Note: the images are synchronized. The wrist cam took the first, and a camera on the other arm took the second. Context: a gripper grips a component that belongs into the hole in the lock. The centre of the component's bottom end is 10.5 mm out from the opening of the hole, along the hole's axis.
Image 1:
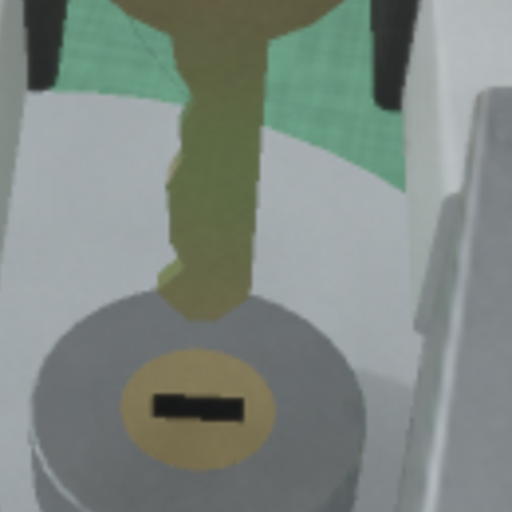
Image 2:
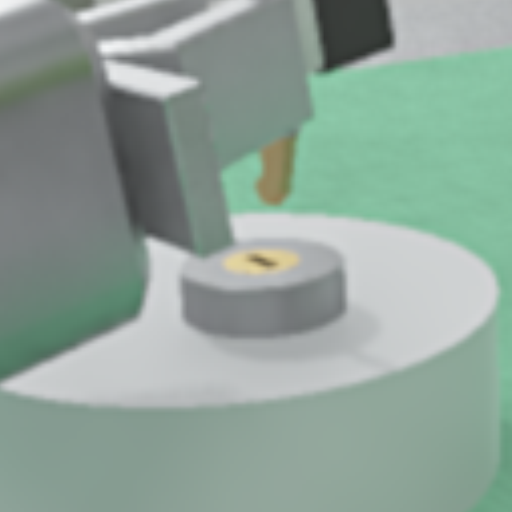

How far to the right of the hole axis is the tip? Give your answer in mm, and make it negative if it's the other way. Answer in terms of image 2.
2

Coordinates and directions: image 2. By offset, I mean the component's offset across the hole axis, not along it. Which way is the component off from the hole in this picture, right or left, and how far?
Right, 2 mm

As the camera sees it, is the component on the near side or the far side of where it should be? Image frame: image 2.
the far side

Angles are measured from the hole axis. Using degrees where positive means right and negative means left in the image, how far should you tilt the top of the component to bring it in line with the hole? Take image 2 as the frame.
-9°

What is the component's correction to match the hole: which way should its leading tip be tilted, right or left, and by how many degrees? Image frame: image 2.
Right, 9 degrees
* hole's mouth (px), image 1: [198, 408]
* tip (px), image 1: [202, 312]
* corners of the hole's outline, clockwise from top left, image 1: [152, 393], [244, 398], [244, 423], [151, 417]
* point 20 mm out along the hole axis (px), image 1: [205, 265]
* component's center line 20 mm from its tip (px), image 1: [212, 123]
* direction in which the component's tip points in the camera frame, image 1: [-0.08, 0.93, 0.37]
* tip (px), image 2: [270, 204]
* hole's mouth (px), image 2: [261, 261]
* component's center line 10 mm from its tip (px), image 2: [276, 151]
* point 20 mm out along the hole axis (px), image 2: [255, 157]
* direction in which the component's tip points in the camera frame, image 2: [-0.12, 0.98, 0.13]
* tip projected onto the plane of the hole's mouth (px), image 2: [273, 258]
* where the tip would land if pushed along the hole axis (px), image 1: [198, 384]
